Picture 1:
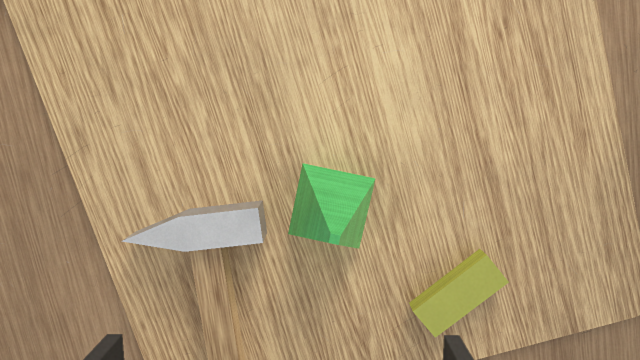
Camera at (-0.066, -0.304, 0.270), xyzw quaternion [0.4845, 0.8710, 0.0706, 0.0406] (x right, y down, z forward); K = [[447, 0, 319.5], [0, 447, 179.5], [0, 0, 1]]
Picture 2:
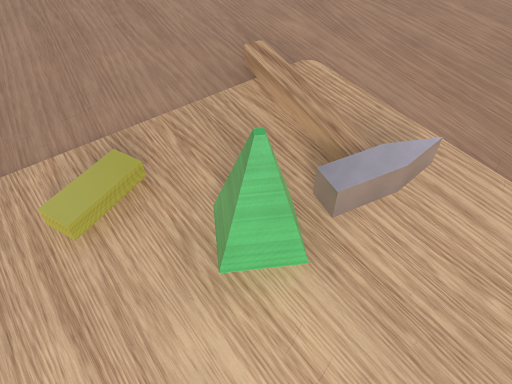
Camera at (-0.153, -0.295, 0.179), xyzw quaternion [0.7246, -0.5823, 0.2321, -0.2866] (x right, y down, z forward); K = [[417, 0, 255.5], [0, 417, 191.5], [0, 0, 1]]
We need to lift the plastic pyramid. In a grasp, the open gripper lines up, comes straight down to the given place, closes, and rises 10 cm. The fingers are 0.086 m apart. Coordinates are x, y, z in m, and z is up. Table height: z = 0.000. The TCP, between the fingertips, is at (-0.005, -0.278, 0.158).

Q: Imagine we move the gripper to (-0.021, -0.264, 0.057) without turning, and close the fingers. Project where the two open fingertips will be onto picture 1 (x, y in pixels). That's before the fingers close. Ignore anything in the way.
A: (255, 228) and (429, 229)

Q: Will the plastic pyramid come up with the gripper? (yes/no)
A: yes

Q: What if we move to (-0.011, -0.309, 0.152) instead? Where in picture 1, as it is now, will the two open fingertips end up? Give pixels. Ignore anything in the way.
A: (45, 269) and (356, 270)

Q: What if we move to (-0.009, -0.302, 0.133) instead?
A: (99, 263) and (366, 264)

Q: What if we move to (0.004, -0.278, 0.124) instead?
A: (155, 318) and (401, 319)

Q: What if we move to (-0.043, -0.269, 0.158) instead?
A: (226, 255) and (554, 255)

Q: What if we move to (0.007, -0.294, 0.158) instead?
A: (55, 356) and (370, 358)
